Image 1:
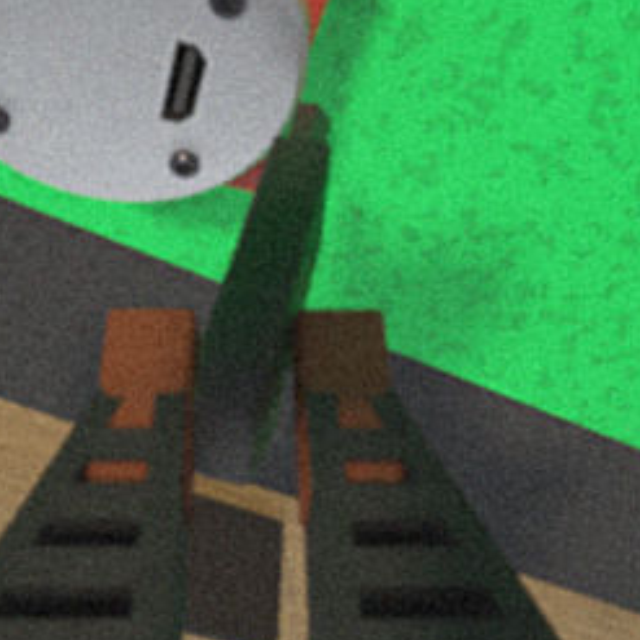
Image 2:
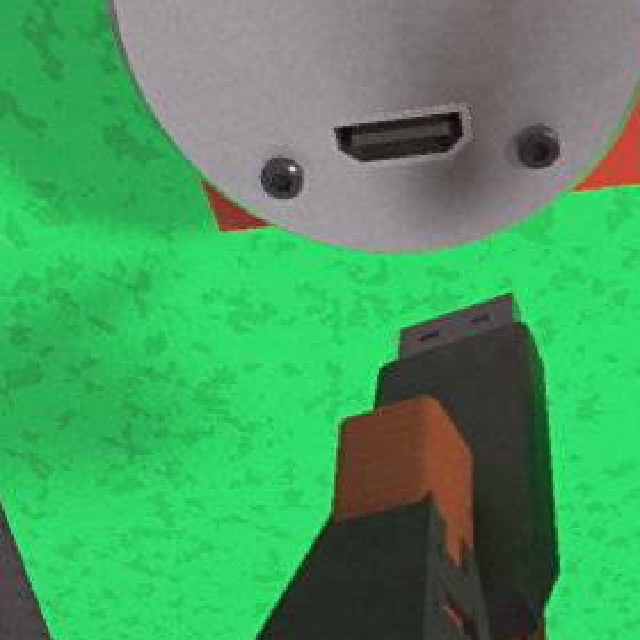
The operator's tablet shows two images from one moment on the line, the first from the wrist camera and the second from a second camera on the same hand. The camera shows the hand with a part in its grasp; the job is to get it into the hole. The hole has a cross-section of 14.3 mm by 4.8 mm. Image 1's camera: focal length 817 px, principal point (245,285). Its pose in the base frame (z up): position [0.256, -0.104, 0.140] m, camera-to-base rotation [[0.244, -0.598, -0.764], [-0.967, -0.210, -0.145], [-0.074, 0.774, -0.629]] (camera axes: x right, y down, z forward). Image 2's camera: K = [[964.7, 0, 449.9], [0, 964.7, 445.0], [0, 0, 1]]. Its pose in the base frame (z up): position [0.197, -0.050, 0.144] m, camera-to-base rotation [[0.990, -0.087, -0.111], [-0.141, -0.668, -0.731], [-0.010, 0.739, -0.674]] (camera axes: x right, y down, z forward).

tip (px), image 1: (312,146)
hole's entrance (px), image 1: (184,85)
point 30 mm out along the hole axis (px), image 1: (153,240)
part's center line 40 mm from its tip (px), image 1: (239,391)
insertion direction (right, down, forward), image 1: [0.07, -0.77, 0.63]
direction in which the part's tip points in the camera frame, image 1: [0.24, -0.73, 0.65]
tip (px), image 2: (462,324)
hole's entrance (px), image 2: (400,138)
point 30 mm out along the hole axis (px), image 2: (385,310)
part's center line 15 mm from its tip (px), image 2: (459,398)
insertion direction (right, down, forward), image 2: [0.01, -0.74, 0.67]
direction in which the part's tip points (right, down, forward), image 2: [0.03, -0.61, 0.79]
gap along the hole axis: 12.0 mm
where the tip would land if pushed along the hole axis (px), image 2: (463,262)
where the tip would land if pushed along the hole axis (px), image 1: (314,89)
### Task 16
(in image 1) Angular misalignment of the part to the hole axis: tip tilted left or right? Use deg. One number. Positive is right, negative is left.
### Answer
10
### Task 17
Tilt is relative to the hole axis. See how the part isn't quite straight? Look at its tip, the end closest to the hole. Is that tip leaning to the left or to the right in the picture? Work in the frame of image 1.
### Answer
Right
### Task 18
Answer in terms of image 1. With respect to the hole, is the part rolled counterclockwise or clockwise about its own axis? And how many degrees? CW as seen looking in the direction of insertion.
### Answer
counterclockwise, 14°
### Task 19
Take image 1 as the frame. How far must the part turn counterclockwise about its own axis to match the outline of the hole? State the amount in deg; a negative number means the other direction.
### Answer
-14
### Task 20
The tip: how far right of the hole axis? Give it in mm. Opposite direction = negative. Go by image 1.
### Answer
18.4
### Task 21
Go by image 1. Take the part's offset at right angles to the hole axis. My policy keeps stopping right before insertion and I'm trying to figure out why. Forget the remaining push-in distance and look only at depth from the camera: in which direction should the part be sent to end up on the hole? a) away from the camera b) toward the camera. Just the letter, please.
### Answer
a
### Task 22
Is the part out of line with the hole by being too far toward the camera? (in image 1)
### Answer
Yes
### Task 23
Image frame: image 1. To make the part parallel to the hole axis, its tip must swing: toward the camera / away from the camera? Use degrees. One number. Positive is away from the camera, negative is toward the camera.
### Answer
-2
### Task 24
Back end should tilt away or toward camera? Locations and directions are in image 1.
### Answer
away
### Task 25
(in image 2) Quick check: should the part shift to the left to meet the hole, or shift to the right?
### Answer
It should shift to the left.
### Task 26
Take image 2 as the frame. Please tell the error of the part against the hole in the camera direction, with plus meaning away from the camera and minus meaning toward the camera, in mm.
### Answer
+16.7 mm
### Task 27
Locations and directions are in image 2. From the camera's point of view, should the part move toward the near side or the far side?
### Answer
Toward the near side.
